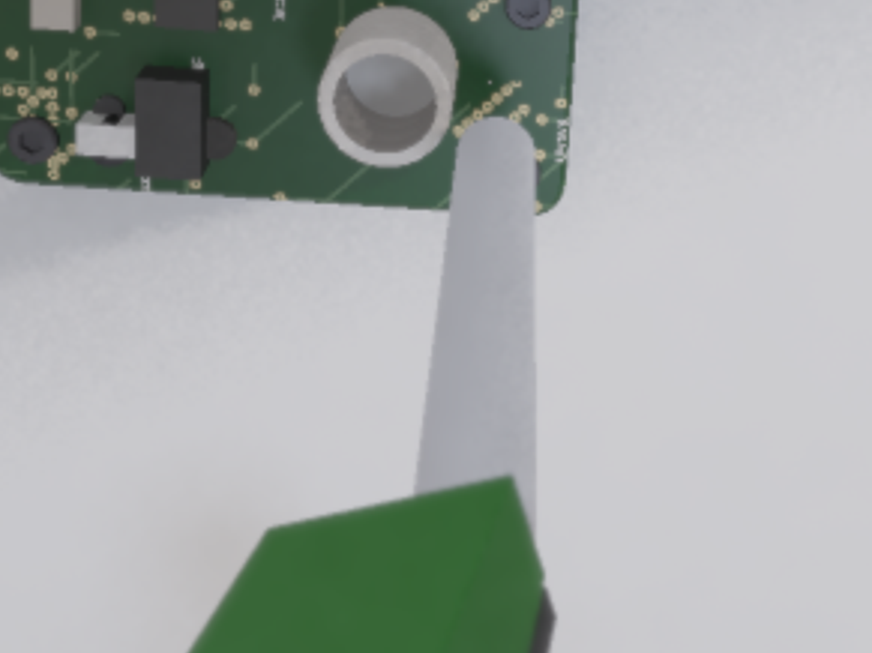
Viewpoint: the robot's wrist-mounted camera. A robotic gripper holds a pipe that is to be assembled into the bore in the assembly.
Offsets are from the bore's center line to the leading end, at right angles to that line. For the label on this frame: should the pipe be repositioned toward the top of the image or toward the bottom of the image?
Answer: Top
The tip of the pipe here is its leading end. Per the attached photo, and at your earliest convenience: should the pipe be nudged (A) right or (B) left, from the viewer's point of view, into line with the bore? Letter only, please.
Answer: B
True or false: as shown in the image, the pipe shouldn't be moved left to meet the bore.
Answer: False
